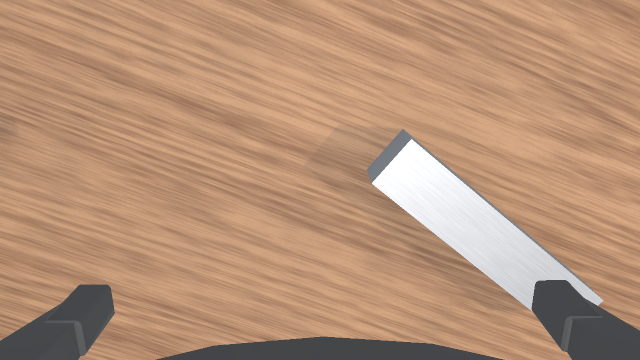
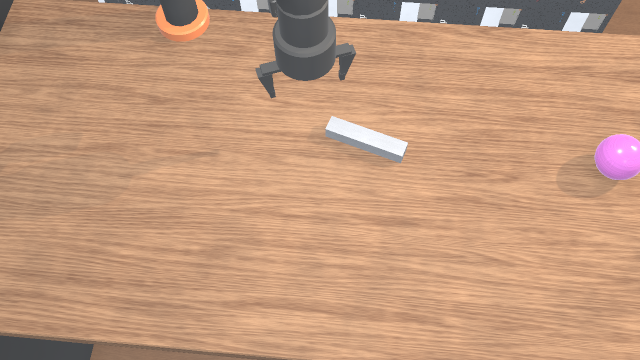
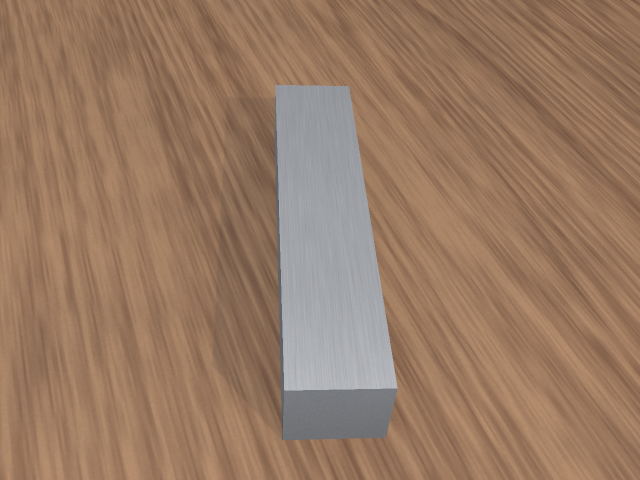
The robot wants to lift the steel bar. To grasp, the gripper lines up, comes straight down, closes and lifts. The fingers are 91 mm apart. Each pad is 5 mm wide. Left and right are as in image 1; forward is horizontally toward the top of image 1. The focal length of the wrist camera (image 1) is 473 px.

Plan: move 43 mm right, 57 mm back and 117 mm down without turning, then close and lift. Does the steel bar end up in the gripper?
No
